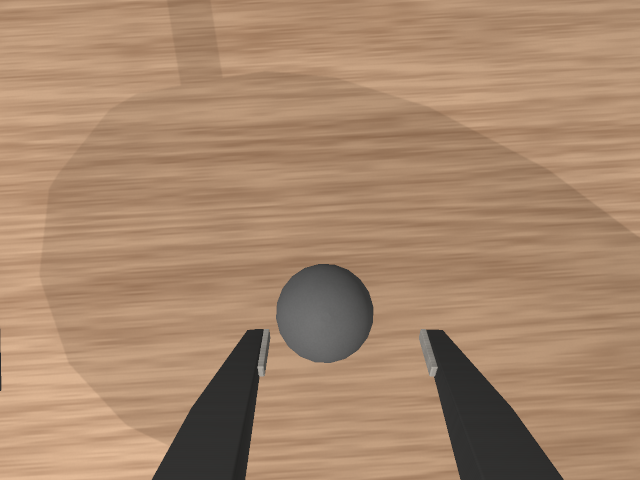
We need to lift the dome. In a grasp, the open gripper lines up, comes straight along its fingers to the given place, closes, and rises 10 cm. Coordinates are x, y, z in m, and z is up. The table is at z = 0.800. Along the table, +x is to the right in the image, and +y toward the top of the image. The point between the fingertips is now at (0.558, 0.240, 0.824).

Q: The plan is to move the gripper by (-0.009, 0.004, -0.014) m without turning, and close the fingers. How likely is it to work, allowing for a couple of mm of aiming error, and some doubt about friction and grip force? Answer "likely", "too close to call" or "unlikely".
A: too close to call

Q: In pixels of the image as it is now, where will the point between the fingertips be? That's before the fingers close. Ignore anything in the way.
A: (323, 320)

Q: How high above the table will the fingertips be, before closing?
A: 0.010 m

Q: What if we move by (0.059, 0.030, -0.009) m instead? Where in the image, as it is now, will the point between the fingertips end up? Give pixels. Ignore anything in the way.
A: (473, 262)

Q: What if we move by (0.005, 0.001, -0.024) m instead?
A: (352, 323)

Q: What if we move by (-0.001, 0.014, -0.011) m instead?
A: (340, 296)

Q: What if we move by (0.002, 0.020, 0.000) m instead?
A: (348, 283)

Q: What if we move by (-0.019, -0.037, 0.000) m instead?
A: (298, 426)

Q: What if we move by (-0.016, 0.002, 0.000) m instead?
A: (306, 327)
